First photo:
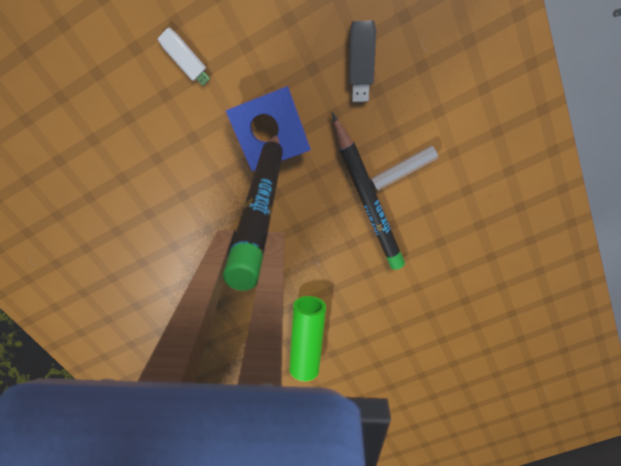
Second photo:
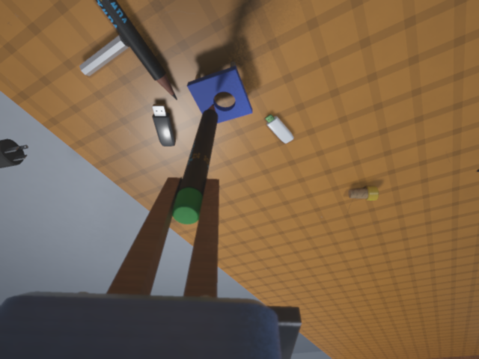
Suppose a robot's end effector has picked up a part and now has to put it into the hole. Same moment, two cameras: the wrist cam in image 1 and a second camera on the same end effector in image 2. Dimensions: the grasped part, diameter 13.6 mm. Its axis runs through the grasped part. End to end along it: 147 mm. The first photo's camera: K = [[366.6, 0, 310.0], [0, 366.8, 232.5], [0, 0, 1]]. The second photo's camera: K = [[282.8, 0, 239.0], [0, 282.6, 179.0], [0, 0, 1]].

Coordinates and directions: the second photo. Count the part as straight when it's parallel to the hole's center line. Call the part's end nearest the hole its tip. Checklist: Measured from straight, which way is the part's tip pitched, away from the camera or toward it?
The tip is pitched 11° away from the camera.

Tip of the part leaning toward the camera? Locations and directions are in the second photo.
No

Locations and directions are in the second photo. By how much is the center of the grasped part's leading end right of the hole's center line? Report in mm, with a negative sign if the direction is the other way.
-10

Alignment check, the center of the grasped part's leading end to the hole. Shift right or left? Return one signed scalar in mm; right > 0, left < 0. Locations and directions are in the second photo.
10

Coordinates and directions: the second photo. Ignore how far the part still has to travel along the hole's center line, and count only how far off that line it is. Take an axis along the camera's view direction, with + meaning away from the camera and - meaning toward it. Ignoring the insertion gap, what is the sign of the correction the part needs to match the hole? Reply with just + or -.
+

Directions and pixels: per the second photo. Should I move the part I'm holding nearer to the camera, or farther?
I should move it farther.
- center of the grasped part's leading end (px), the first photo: [276, 135]
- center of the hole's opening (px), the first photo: [264, 128]
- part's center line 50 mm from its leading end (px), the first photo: [268, 166]
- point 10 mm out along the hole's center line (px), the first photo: [262, 131]
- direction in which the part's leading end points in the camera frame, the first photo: [0.02, -0.58, 0.81]
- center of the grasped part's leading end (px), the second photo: [213, 104]
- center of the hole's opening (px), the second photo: [224, 101]
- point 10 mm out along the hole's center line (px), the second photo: [223, 107]
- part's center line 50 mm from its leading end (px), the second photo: [207, 128]
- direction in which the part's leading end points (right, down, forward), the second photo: [0.02, -0.58, 0.81]
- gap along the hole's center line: 10 mm
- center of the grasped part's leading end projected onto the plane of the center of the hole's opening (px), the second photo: [214, 98]
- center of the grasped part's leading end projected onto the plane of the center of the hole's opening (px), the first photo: [277, 132]

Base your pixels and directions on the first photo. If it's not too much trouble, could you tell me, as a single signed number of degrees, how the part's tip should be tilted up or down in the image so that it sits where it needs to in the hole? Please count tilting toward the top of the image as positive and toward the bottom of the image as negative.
-11°

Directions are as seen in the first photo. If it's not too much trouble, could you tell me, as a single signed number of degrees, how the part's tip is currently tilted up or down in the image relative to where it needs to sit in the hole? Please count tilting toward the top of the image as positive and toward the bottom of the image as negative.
+11°
